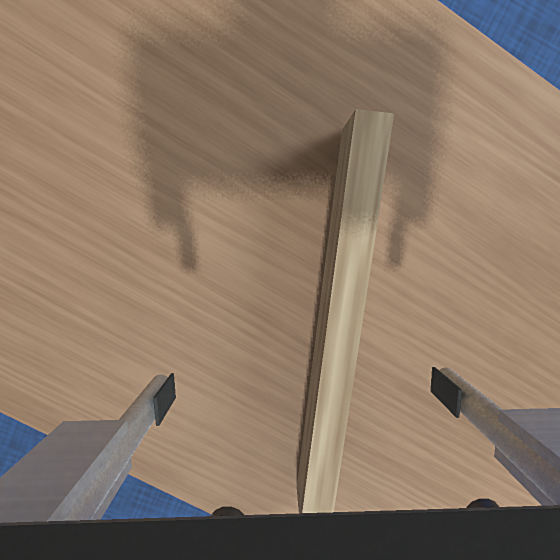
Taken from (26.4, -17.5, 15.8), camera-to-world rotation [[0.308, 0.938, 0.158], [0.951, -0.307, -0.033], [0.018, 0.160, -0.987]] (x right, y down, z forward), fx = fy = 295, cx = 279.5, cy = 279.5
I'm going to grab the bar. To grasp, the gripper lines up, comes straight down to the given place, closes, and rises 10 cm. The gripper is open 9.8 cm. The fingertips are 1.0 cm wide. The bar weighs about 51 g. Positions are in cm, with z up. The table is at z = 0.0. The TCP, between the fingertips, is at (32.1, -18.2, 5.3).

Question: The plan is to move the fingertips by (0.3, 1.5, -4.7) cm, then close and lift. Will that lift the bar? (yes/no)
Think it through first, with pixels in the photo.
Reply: Open fingertips: (233, 337) and (413, 333)
Their height above the table: 0.6 cm
Way in: clear.
The fingers overlap it by 2.0 cm from their tips.
Width at the pads: 1.6 cm
Once gripped, the pads press on it about 5° from head-on.
Weight: about 51 g
Center of mass: (336, 335), 0.2 cm horizontally from the middle of where it's gripped
The pads can hold that.
Answer: yes

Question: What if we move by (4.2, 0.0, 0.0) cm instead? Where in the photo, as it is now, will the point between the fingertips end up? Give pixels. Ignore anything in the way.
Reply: (334, 474)

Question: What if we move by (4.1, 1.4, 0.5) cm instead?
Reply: (370, 472)

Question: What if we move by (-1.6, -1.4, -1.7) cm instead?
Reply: (257, 339)

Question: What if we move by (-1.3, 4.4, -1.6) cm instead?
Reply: (389, 304)
